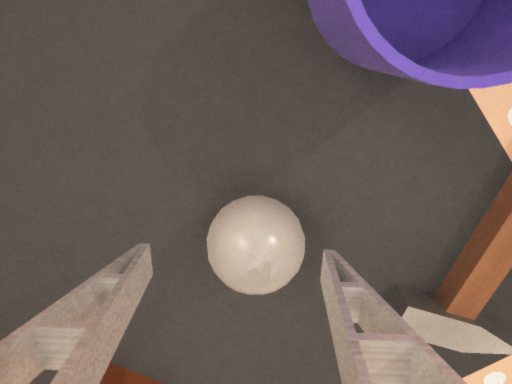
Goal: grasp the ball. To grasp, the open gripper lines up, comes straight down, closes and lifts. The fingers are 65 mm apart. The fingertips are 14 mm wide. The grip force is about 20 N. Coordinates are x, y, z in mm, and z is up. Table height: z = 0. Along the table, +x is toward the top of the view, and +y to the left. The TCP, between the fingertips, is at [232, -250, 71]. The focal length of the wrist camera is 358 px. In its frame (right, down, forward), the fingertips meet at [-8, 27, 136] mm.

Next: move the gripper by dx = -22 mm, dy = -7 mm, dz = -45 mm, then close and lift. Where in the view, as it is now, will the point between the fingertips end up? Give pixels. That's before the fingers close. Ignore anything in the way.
[257, 249]

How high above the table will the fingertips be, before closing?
26 mm

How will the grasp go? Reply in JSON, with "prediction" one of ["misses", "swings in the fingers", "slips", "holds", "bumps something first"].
{"prediction": "holds"}

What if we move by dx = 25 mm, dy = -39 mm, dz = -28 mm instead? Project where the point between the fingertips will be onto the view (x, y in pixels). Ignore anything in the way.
[331, 175]

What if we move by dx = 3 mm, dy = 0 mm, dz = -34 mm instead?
[242, 214]
